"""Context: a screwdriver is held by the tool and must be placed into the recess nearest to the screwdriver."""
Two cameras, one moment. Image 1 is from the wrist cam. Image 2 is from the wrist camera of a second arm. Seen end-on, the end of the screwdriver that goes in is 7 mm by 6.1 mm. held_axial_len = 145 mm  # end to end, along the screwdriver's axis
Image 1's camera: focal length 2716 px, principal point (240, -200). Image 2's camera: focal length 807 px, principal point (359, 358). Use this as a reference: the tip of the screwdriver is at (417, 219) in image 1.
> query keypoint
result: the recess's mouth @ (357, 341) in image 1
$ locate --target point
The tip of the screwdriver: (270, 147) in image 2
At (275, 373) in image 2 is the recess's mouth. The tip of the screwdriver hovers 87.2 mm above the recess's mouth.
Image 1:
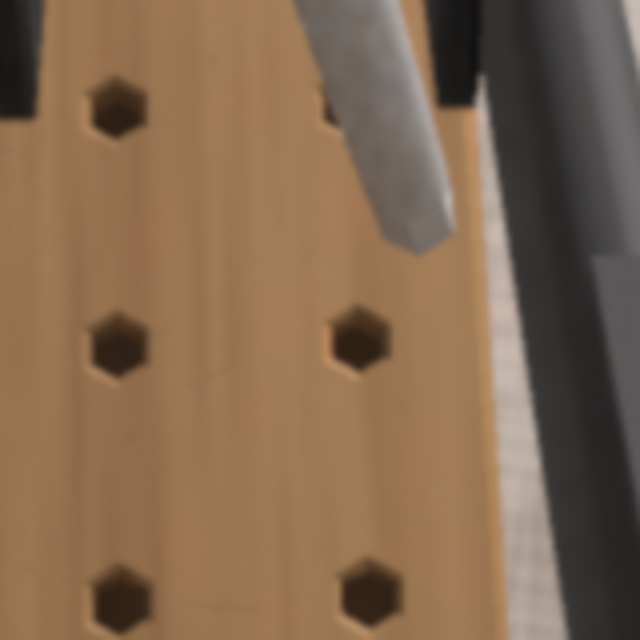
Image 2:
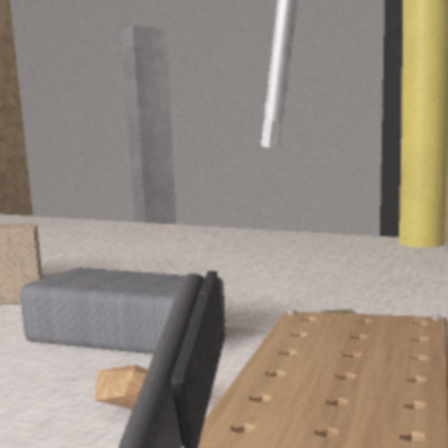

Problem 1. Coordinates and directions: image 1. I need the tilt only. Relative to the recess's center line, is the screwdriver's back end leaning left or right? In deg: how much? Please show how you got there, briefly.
Tip at (417, 219)
30 mm back along its center line: (376, 93)
If it were straight, that would be at (439, 119)
The difference has a component of 61.9 px left
At about 13.17 px/mm, that's 61.9 / 13.17 = 4.7 mm
Its back end leans asin(4.7 / 30) = 9° that way, so its tip points right
So: 9 deg left
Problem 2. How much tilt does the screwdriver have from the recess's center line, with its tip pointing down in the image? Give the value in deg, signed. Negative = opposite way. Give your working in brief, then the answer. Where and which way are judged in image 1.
Tip at (417, 219)
30 mm back along its center line: (376, 93)
If it were straight, that would be at (439, 119)
The difference has a component of 27.4 px up in the image
At about 12.69 px/mm, that's 27.4 / 12.69 = 2.2 mm
Its back end leans asin(2.2 / 30) = 4° that way, so its tip points down in the image
So: 4
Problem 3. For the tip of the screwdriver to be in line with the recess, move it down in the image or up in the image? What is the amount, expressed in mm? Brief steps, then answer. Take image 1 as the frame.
Tip at (417, 219), recess at (357, 341)
Gap along the axis ≈ 87.2 mm
Pushed straight in, it lands at (377, 410)
Its miss has a component of 68.8 px down in the image
Scale that way ≈ 8.65 px/mm
Offset = 68.8 / 8.65 = 8.0 mm
So: 8.0 mm up
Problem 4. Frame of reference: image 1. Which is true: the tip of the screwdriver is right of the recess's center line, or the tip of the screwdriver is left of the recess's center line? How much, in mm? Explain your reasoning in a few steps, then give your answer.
Tip at (417, 219), recess at (357, 341)
Gap along the axis ≈ 87.2 mm
Pushed straight in, it lands at (377, 410)
Its miss has a component of 18.1 px right
Scale that way ≈ 8.63 px/mm
Offset = 18.1 / 8.63 = 2.1 mm
So: 2.1 mm right
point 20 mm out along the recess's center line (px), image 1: (363, 303)
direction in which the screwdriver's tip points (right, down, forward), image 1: [0.16, 0.45, 0.88]
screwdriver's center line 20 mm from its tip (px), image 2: (276, 92)
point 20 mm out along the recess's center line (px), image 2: (274, 325)
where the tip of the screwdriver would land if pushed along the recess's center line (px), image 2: (274, 367)
